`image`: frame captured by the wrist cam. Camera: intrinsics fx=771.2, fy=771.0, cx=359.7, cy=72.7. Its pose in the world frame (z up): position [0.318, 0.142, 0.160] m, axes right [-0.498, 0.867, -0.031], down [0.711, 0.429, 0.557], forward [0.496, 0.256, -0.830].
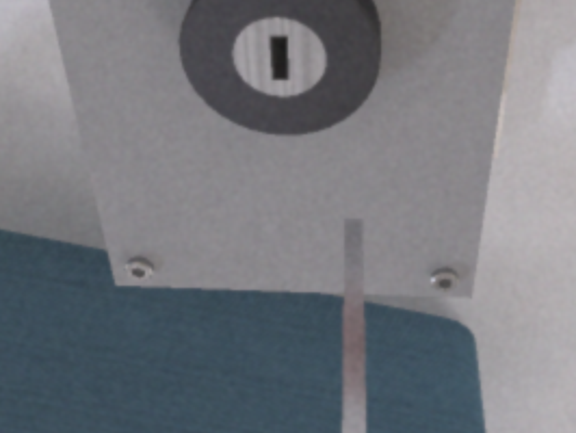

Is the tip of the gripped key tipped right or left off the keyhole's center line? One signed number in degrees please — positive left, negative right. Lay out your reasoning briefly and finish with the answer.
Tip at (353,224)
20 mm back along its center line: (354,374)
If it were straight, that would be at (346,368)
The difference has a component of 9.1 px right
At about 9.94 px/mm, that's 9.1 / 9.94 = 0.9 mm
Its tail end leans asin(0.9 / 20) = 3° that way, so its tip points left
So: 3
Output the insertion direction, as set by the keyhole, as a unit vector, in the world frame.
[0.00, 0.00, -1.00]
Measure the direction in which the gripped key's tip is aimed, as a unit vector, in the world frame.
[-0.02, -0.06, -1.00]
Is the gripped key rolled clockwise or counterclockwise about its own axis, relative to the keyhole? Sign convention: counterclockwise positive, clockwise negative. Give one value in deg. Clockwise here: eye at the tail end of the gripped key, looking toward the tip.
1
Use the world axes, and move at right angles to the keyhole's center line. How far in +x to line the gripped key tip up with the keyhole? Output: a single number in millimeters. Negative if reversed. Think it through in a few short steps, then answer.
Move right ≈ -12.3 mm, along [-0.38, 0.93, 0.00]
Move away from the camera ≈ -7.7 mm, along [0.93, 0.38, 0.00]
x: -12.3 × -0.38 + -7.7 × 0.93 = -2.5 mm
So: -2.5
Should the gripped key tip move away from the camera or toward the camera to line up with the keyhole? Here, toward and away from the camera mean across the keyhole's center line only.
Toward
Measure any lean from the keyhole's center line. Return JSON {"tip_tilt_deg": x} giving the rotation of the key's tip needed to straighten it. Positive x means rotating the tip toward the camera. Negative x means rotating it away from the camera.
{"tip_tilt_deg": -2}
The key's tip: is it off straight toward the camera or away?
Toward, by 2°.
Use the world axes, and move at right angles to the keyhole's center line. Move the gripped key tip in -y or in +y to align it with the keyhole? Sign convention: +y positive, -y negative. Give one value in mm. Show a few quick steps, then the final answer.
Move right ≈ -12.3 mm, along [-0.38, 0.93, 0.00]
Move away from the camera ≈ -7.7 mm, along [0.93, 0.38, 0.00]
y: -12.3 × 0.93 + -7.7 × 0.38 = -14.4 mm
So: -14.4
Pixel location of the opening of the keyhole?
(279,58)
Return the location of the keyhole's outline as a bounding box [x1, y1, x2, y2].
[269, 35, 289, 80]
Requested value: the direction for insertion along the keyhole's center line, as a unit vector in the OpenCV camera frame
[0.03, -0.56, 0.83]
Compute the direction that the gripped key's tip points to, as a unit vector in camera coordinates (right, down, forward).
[-0.01, -0.60, 0.80]
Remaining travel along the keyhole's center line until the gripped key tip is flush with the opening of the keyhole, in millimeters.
22.7 mm
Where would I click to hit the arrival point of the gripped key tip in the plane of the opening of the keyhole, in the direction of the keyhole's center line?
(359,112)
